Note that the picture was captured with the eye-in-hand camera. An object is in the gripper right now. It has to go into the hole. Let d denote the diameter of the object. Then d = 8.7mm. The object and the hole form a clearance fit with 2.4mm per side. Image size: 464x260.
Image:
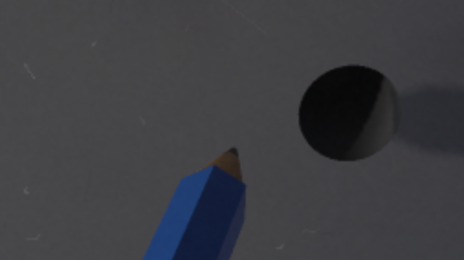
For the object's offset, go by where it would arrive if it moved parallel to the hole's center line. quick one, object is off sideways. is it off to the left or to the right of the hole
to the left

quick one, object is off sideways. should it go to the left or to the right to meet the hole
to the right

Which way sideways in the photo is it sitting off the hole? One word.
left

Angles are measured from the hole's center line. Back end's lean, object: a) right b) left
b

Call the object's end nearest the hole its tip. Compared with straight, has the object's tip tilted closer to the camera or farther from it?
Farther from the camera.

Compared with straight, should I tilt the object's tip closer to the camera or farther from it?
Closer to the camera.

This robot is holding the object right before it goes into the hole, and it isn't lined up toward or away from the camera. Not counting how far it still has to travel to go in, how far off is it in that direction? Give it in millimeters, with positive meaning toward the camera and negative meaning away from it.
+7 mm
